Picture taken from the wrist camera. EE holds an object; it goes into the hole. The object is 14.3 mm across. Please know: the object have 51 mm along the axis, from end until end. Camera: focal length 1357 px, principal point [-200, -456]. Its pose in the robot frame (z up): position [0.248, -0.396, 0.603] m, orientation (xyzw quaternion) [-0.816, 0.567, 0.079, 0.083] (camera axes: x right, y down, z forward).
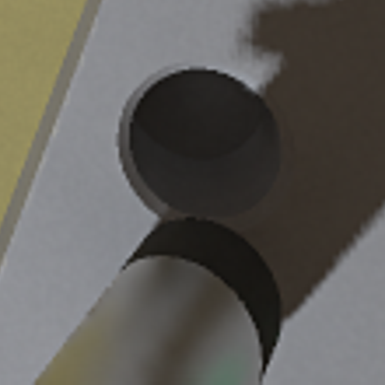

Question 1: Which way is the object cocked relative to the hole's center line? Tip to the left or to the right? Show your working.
Tip at [205, 295]
10 mm back along its center line: [182, 335]
If it were straight, that would be at [212, 350]
The difference has a component of 28.4 px to the left
At about 11.48 px/mm, that's 28.4 / 11.48 = 2.5 mm
Its back end leans asin(2.5 / 10) = 14° that way, so its tip points to the right
Final answer: Right
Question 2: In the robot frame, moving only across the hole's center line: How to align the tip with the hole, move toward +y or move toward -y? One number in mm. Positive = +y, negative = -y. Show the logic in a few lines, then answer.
Move to the right ≈ 2.1 mm, along [0.48, -0.88, 0.00]
Move away from the viewer ≈ -12.5 mm, along [-0.88, -0.48, 0.00]
y: 2.1 × -0.88 + -12.5 × -0.48 = 4.2 mm
Final answer: 4.2
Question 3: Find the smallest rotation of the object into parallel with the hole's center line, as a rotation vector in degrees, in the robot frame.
[16, 1, 0]
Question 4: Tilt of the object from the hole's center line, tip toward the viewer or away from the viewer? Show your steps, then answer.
Tip at [205, 295]
10 mm back along its center line: [182, 335]
If it were straight, that would be at [212, 350]
The difference has a component of 13.8 px toward the viewer
At about 11.67 px/mm, that's 13.8 / 11.67 = 1.2 mm
Its back end leans asin(1.2 / 10) = 7° that way, so its tip points away from the viewer
Final answer: Away
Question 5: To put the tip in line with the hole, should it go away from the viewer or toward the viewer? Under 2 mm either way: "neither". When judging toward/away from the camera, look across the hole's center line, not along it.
Toward
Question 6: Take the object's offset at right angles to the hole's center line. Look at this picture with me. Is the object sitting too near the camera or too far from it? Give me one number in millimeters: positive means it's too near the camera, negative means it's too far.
-12.5 mm
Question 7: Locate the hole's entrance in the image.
[205, 147]
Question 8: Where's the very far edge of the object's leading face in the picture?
[215, 376]
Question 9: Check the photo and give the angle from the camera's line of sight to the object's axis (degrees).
24 degrees
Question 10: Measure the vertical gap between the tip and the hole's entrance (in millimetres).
3.5 mm
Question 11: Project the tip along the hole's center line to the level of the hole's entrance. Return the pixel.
[203, 278]
